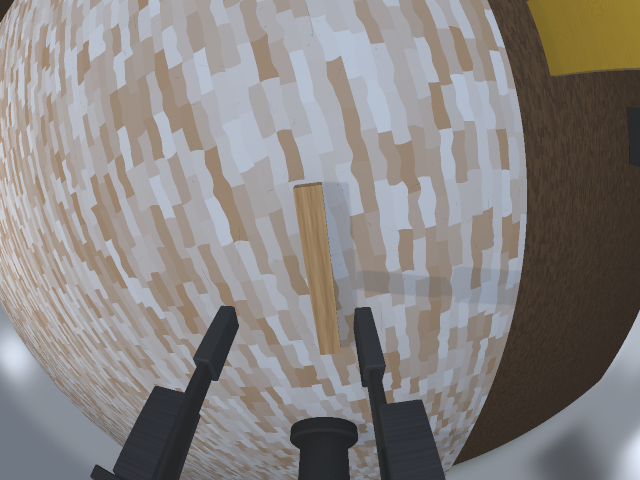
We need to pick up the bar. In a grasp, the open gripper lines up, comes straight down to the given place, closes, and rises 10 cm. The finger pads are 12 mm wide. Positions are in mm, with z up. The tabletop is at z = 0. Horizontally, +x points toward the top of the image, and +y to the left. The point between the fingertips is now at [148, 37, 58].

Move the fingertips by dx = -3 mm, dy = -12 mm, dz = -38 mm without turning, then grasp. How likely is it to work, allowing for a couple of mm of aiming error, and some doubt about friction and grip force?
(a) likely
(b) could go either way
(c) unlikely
c

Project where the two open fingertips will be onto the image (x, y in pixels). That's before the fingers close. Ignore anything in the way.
[271, 284] and [365, 283]

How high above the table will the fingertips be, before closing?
20 mm
